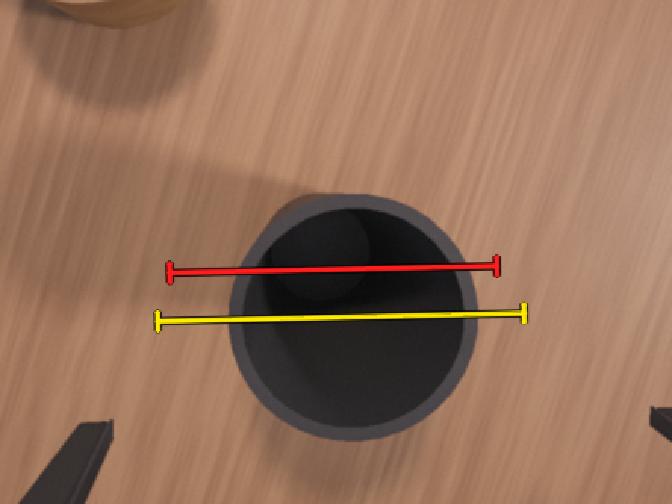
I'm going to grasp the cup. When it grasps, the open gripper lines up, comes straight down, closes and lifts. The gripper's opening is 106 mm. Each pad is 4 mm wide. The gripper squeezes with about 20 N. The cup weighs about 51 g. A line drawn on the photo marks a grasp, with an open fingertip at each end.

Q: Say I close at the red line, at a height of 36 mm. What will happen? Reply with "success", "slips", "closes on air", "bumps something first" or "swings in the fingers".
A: success
